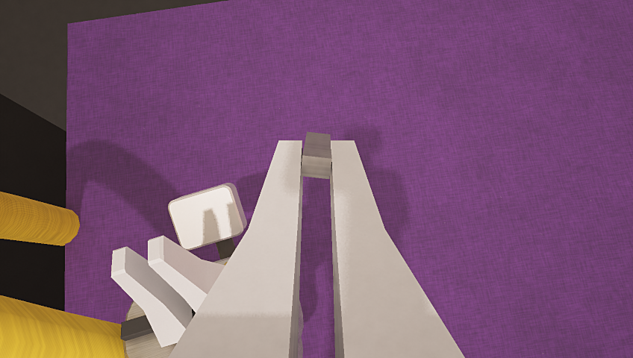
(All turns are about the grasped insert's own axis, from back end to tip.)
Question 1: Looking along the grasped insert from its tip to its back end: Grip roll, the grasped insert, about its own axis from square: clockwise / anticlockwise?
anticlockwise
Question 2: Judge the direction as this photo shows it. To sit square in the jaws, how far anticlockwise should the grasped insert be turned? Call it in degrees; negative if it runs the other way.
+6
